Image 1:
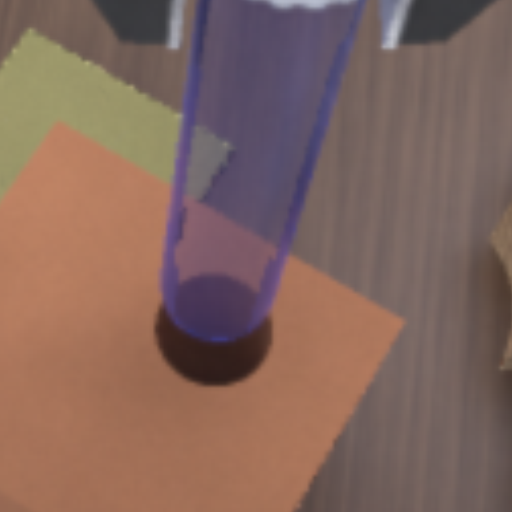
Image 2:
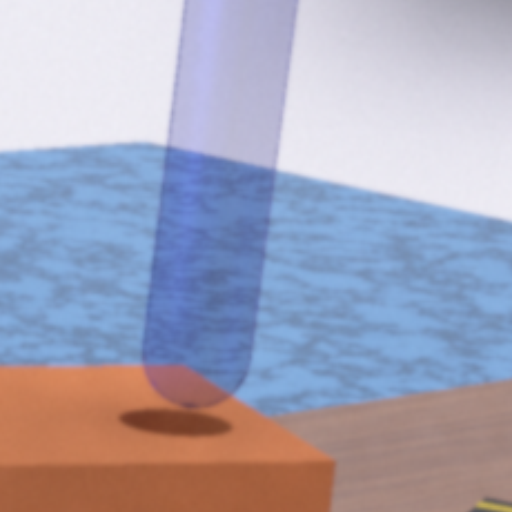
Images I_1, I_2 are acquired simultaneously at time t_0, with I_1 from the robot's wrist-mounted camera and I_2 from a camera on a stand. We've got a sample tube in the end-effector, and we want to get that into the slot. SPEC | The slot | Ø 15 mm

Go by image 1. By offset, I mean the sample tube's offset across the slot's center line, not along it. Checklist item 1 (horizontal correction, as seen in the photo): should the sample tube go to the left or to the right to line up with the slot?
Right
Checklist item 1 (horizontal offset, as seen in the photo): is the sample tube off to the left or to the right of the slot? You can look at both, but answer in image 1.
Left
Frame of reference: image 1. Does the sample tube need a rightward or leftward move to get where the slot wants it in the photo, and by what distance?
Rightward, 0.8 mm
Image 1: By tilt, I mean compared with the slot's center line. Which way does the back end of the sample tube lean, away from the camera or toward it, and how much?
Away from the camera, 2.5 degrees.
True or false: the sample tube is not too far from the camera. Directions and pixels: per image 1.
False
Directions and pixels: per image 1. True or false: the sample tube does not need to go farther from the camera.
True
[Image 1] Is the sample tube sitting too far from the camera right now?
Yes
